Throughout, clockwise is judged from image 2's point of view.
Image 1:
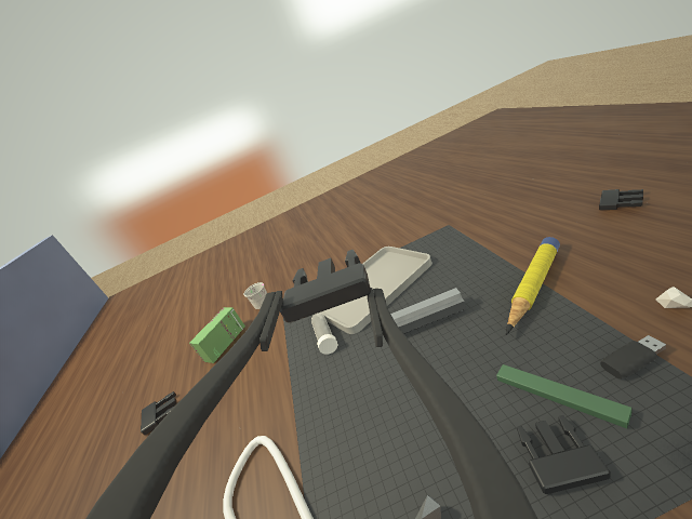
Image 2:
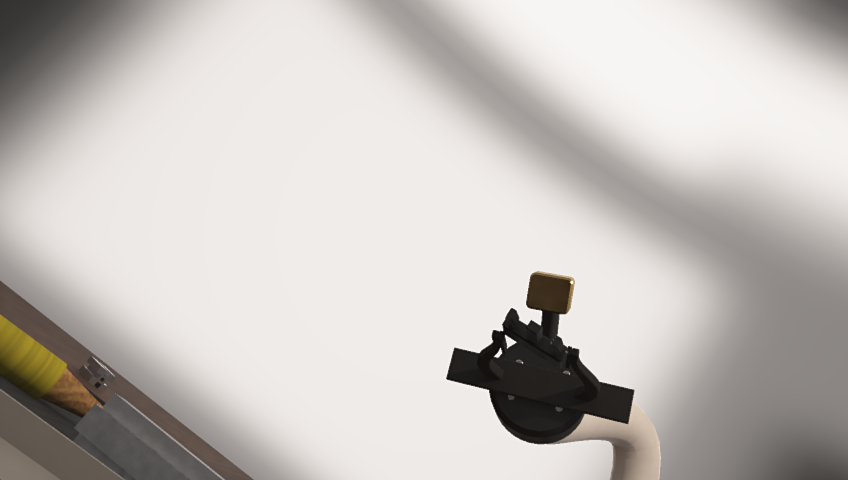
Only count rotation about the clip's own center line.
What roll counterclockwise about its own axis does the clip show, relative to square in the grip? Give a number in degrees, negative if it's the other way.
-20
